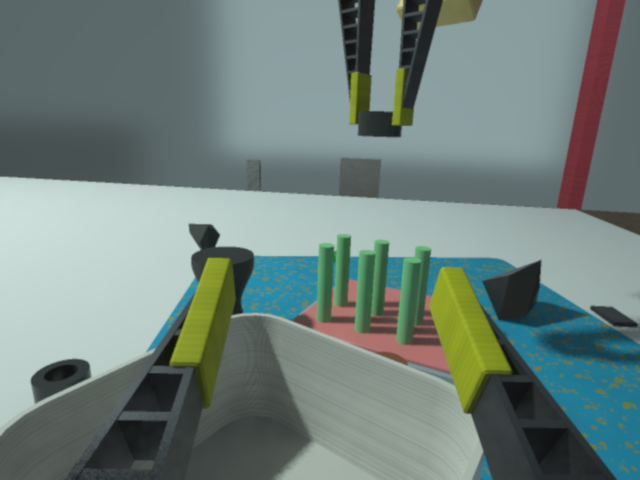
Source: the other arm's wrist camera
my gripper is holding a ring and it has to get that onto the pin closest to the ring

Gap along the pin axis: 87 mm
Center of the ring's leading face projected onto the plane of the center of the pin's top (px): x=371, y=253
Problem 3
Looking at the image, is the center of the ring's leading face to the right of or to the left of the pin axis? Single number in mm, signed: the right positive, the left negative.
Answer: +3
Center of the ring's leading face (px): x=379, y=136
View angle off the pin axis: 72.8 deg
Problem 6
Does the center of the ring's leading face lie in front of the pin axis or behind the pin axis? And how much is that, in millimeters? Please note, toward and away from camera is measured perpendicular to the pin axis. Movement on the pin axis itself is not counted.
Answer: Hard to tell from this view: probably between 12 mm in front and 1 mm in front. A closer look or another angle would help.
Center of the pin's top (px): x=367, y=252
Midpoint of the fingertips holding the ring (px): x=379, y=125
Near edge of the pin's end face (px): x=367, y=254
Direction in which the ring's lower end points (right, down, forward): [-0.03, 0.96, 0.27]
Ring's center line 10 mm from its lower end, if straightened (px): x=380, y=122
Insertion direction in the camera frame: [-0.03, 0.96, 0.27]
